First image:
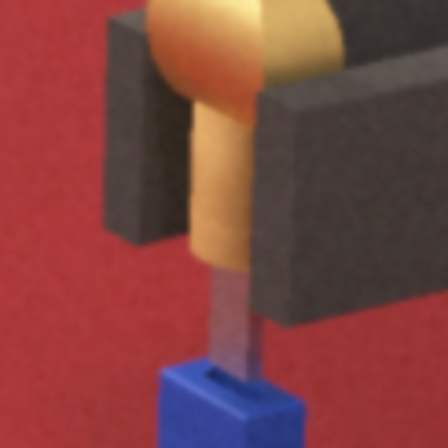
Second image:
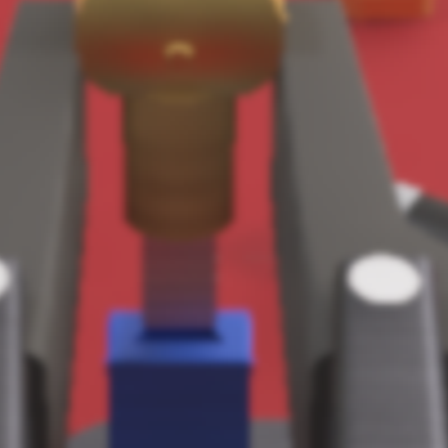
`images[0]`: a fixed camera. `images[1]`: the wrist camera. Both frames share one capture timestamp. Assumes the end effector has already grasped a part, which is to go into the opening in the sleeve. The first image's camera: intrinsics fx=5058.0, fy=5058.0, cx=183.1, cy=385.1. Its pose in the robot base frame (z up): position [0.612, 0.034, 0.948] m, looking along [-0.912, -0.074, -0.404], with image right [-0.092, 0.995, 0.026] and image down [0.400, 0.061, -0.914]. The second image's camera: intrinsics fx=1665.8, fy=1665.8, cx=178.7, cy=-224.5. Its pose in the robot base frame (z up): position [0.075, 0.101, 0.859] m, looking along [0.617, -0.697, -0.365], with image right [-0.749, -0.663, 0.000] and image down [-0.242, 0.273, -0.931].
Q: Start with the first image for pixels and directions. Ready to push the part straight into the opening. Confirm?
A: Yes. It's lined up and straight, so guide it straight in.
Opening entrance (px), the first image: (232, 383)
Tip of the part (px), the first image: (232, 370)
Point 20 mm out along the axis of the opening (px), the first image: (238, 193)
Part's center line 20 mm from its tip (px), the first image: (239, 179)
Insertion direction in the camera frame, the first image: [-0.03, 0.91, 0.40]
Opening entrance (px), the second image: (179, 334)
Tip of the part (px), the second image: (179, 321)
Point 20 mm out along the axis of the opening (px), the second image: (179, 161)
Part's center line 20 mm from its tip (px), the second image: (179, 147)
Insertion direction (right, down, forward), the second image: [0.00, 0.93, 0.36]
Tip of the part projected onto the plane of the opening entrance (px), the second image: (179, 334)
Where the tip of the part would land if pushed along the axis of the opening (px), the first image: (232, 383)
